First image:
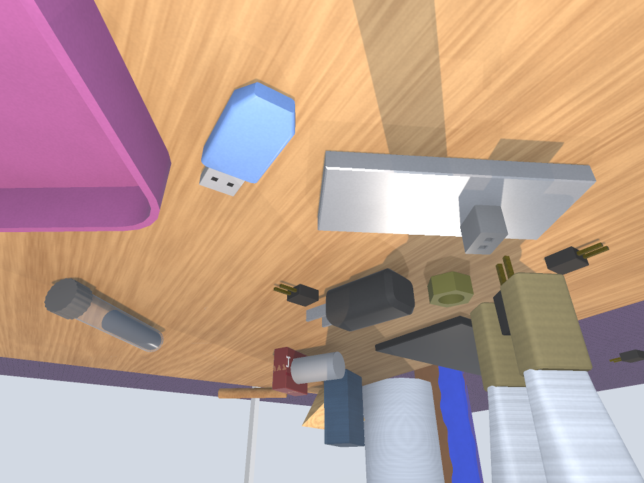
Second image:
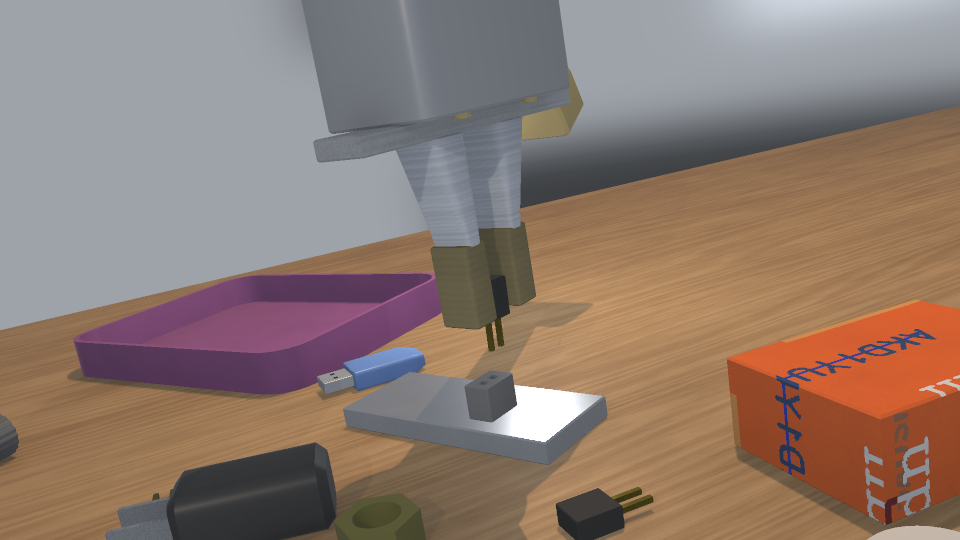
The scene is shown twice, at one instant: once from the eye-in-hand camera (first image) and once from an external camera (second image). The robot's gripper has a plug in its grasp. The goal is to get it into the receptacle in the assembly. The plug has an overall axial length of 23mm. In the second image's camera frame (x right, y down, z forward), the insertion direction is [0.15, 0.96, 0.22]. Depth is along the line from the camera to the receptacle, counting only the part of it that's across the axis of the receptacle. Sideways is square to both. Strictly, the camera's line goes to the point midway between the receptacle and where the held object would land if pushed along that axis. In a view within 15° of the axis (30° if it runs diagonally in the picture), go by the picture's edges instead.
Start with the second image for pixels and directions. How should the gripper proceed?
Move the plug 4.2 mm left and 2.9 mm closer to the camera. Then guide it straight in.
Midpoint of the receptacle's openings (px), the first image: [485, 244]
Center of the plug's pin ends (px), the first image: [502, 260]
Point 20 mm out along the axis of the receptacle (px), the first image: [498, 298]
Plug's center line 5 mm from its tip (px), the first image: [505, 274]
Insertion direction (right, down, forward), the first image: [0.00, -0.86, 0.51]
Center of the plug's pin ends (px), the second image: [496, 348]
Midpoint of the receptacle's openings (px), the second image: [488, 379]
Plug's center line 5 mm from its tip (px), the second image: [494, 333]
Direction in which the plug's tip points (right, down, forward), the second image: [0.13, 0.97, 0.20]
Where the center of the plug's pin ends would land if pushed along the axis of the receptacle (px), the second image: [500, 374]
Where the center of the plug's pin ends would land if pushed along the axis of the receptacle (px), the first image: [496, 236]

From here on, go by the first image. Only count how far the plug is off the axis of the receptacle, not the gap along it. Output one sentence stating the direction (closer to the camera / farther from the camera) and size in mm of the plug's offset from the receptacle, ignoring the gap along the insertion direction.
The plug is 3.5 mm closer to the camera.

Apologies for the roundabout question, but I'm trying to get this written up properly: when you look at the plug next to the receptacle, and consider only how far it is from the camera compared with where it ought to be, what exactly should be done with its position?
Move it farther from the camera
